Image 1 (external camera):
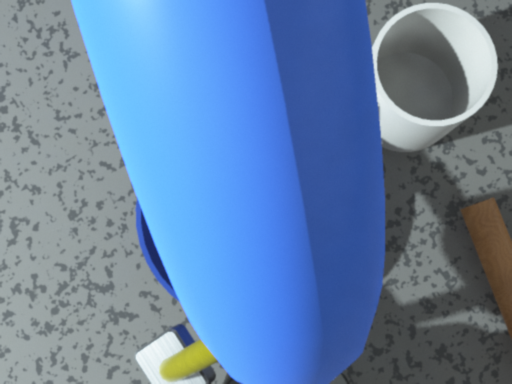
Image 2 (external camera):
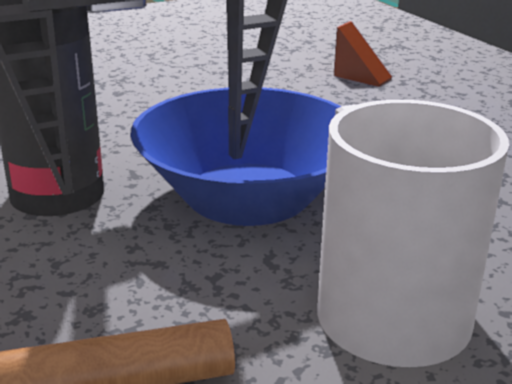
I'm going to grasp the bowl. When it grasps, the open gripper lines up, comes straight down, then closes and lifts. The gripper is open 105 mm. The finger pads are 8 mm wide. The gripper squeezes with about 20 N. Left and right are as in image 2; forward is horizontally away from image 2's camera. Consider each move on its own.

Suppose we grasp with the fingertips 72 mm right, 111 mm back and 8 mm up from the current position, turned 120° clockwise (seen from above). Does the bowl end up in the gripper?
No.

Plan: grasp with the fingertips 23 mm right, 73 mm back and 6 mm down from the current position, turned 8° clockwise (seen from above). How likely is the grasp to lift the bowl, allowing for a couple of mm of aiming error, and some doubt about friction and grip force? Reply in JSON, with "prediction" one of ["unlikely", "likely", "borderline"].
{"prediction": "unlikely"}

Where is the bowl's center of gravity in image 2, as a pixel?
[248, 166]
